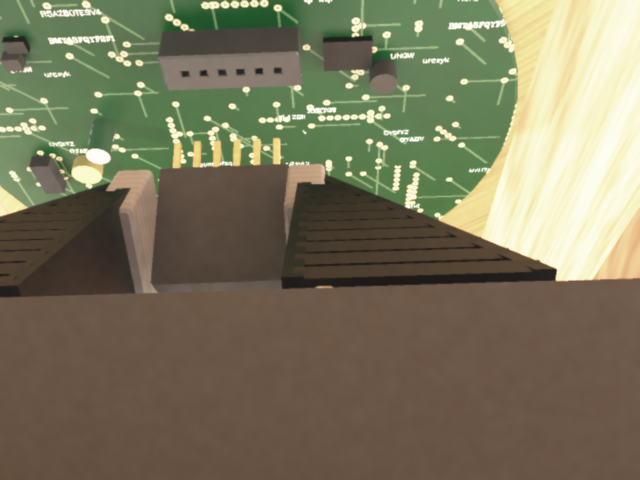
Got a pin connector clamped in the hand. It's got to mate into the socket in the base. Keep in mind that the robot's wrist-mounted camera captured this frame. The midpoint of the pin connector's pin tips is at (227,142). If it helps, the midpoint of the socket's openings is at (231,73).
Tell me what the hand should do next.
Tilt the pin connector's back end 7° nearer to the camera, pivoting on its leading end. Move the pin connector 1.2 mm nearer to the camera. Then push it straight in.
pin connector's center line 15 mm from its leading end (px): (224,217)
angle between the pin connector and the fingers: 36°
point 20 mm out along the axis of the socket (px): (225,155)
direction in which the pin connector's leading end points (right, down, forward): [-0.03, -0.91, 0.42]
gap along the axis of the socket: 15.9 mm
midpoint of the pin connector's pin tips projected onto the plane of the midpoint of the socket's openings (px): (232,77)
